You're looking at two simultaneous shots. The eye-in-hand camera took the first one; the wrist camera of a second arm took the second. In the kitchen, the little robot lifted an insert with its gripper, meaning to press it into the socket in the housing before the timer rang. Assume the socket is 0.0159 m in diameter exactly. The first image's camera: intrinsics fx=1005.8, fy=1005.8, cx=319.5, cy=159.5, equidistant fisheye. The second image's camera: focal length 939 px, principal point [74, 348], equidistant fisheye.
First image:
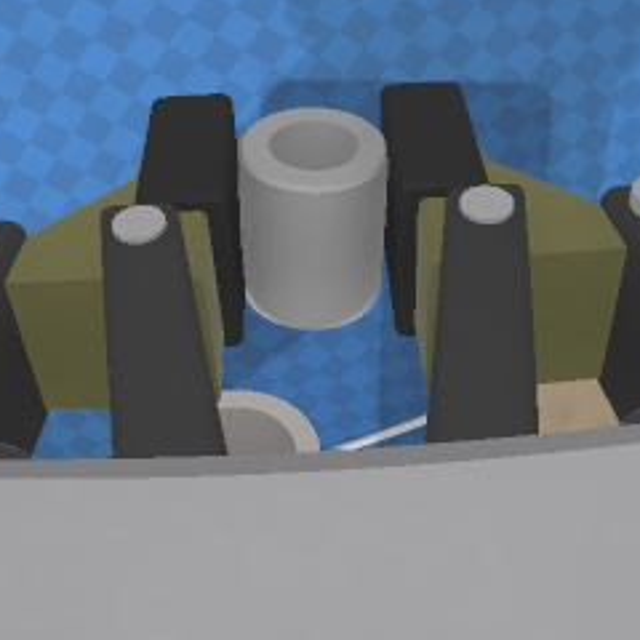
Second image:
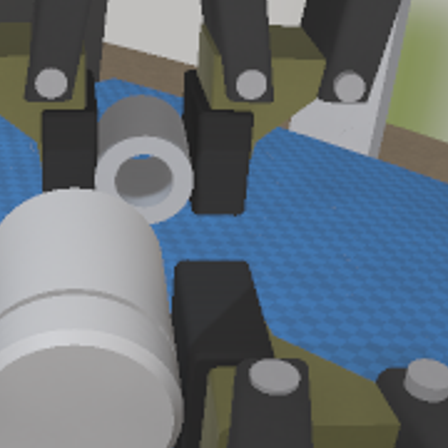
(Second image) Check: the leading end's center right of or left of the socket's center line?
Right

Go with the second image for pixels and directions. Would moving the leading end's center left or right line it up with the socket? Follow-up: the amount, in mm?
10.3 mm left

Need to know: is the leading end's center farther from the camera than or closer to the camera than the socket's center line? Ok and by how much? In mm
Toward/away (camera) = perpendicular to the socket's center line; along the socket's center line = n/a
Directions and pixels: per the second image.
2.6 mm farther

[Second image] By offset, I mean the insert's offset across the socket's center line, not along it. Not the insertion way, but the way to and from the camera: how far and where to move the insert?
2.6 mm closer to the camera

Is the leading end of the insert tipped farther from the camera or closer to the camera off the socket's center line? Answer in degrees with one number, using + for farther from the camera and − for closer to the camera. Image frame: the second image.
-0.9

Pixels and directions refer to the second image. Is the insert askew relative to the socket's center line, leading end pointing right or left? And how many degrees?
1.8 deg left

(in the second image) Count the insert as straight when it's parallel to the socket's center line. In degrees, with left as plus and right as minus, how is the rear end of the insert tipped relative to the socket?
-1.8°
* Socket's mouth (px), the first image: [233, 454]
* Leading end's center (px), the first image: [311, 282]
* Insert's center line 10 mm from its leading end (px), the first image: [312, 208]
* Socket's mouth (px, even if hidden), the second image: [74, 266]
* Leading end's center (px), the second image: [144, 181]
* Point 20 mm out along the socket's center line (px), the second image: [74, 193]
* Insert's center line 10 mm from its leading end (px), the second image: [142, 154]
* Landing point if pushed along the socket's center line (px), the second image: [157, 277]
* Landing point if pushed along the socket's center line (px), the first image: [316, 441]

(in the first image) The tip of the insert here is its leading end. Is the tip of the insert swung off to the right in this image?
No.

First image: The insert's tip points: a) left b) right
a
